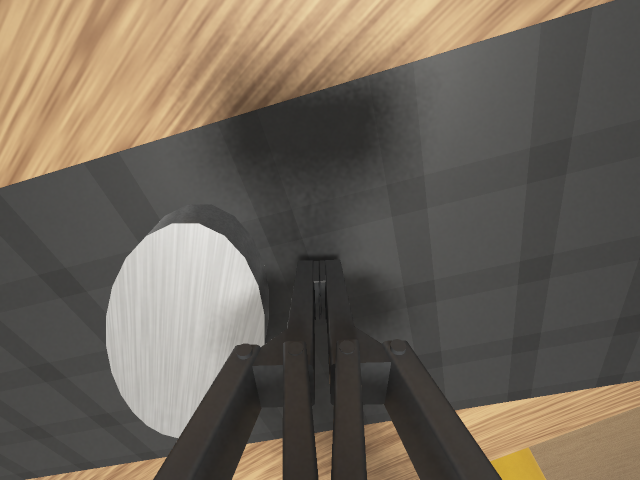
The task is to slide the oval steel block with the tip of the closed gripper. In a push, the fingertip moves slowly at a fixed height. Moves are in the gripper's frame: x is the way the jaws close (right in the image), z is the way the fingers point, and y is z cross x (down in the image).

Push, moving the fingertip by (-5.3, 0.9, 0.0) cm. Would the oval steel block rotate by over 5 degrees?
Yes
